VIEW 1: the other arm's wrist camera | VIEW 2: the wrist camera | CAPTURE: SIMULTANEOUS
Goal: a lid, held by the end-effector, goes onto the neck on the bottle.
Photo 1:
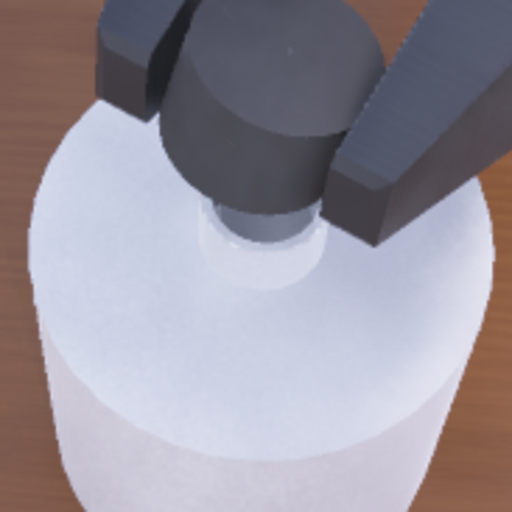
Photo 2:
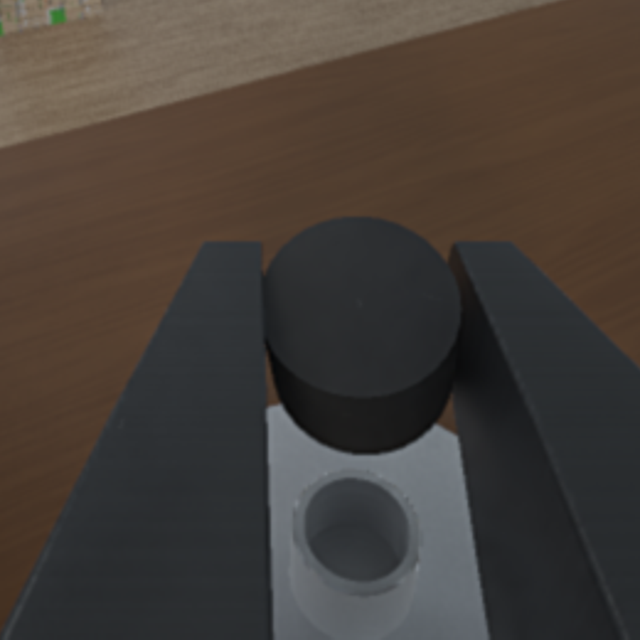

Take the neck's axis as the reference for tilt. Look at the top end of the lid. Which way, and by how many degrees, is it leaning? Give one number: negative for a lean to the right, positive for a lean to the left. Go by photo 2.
+4°
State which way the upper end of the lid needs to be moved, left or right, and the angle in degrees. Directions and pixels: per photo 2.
Right, 4 degrees
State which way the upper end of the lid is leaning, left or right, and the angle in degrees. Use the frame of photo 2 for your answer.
Left, 4 degrees
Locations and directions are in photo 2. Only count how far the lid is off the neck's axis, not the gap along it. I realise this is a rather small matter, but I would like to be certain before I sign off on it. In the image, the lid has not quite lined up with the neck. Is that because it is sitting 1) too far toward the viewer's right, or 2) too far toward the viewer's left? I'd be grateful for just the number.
2
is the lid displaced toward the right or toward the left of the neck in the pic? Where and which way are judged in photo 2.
toward the left
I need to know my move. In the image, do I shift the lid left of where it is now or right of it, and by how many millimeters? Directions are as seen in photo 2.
Right of it, 1.5 mm
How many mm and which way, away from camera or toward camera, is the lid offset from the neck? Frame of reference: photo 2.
5.6 mm away from the camera.
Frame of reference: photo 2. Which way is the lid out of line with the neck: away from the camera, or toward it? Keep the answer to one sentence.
It is out of line away from the camera.
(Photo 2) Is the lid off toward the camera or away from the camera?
away from the camera
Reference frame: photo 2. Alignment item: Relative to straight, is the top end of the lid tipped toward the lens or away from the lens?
The top end is tipped 15° toward the lens.
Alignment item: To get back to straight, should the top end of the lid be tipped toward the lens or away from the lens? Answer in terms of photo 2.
The top end should be tipped 15° away from the lens.
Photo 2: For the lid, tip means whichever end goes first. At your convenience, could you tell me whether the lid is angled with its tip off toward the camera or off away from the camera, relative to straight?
Away
